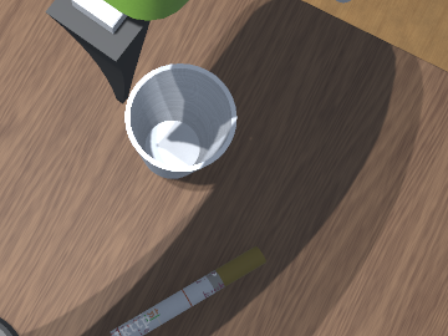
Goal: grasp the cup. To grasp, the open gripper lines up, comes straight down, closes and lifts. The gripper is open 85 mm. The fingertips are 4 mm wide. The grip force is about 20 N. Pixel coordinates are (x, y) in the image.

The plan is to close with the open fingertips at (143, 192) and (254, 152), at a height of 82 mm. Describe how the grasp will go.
It slips out as the fingers close.
